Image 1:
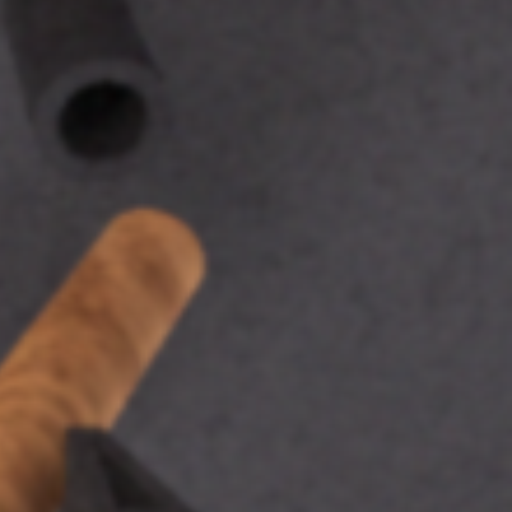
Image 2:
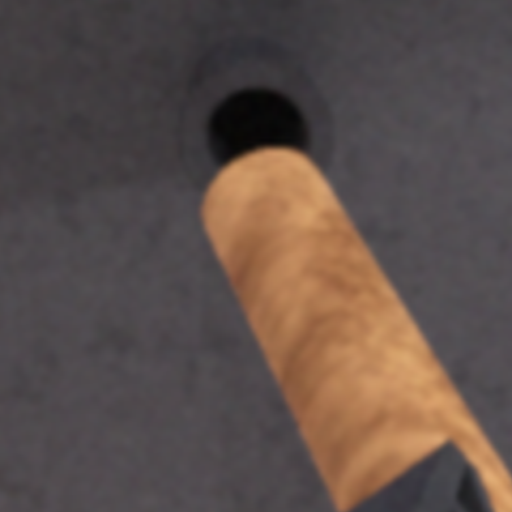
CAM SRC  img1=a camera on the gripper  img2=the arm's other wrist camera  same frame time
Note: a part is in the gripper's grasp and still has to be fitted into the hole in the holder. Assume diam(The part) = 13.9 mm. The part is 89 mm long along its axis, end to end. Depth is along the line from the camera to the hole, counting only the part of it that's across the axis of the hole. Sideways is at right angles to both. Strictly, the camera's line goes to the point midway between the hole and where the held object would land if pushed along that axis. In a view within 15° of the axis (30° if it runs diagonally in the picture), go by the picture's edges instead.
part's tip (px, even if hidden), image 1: [154, 252]
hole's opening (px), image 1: [103, 122]
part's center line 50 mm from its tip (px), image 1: [12, 457]
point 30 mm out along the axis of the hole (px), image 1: [139, 218]
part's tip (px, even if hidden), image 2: [260, 195]
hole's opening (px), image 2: [256, 137]
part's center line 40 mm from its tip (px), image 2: [399, 451]
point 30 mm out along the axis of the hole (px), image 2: [264, 173]
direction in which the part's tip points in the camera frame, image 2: [-0.35, -0.54, 0.77]
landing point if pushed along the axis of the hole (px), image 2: [251, 141]
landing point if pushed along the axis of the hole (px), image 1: [104, 116]
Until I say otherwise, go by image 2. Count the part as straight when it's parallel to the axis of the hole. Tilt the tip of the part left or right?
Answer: Right
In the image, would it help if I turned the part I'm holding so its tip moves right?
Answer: Yes
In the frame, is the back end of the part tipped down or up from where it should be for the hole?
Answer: down
